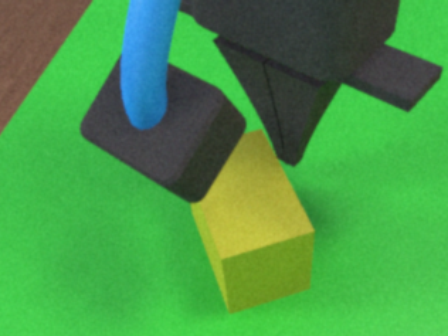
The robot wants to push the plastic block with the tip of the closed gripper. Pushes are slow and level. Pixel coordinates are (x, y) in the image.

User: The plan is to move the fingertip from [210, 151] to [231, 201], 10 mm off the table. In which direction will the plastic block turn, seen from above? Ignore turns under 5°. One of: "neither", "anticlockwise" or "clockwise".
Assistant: neither
